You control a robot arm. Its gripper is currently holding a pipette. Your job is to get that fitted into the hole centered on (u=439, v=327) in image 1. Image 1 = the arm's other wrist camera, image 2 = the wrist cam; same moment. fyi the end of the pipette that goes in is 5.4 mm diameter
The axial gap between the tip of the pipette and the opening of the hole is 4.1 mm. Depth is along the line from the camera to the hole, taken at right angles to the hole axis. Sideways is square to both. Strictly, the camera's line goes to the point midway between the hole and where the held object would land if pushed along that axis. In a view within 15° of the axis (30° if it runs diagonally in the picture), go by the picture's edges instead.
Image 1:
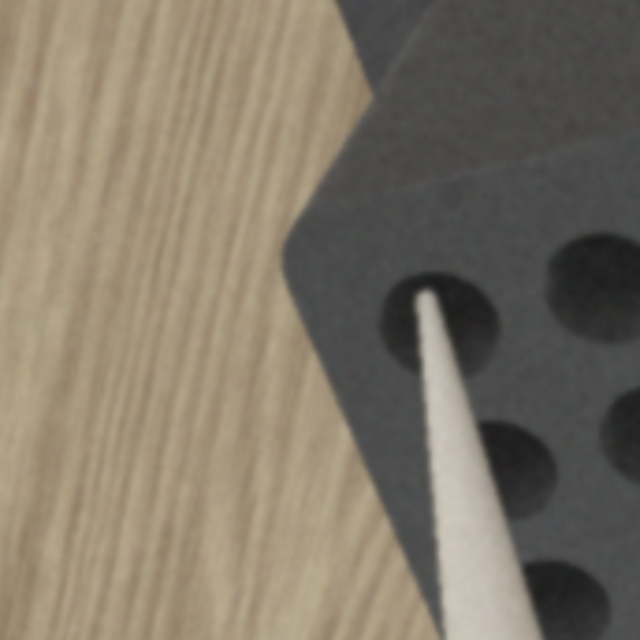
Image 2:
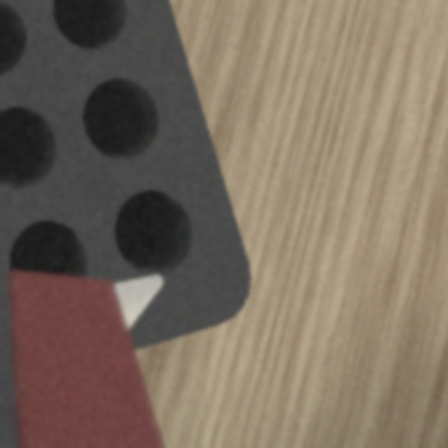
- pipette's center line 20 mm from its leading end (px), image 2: (127, 300)
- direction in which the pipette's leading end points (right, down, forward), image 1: [-0.25, -0.47, 0.85]
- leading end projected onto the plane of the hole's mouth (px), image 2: (151, 275)
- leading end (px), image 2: (157, 280)

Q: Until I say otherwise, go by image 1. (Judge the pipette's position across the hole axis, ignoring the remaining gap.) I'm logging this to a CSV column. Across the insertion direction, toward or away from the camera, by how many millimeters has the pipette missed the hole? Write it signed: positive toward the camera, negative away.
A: 4.1
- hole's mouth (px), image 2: (153, 232)
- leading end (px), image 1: (426, 299)
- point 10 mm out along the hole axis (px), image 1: (406, 400)
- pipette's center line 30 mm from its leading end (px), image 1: (477, 562)

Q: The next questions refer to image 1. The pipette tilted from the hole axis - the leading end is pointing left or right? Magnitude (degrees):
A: left, 17°

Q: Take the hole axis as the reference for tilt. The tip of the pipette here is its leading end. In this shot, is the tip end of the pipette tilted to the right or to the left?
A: It's tilted to the left.
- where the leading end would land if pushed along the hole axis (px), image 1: (439, 271)
